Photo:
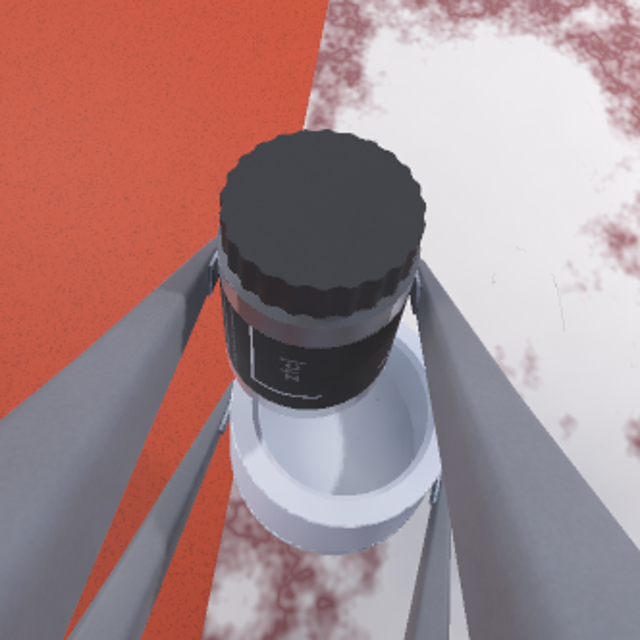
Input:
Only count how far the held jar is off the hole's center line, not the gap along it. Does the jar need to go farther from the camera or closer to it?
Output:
Closer to the camera, by 6 mm.
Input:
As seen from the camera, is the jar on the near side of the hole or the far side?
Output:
far
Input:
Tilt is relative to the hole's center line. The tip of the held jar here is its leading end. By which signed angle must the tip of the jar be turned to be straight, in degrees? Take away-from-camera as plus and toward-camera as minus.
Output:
-3°
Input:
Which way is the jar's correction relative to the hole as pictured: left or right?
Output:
Right
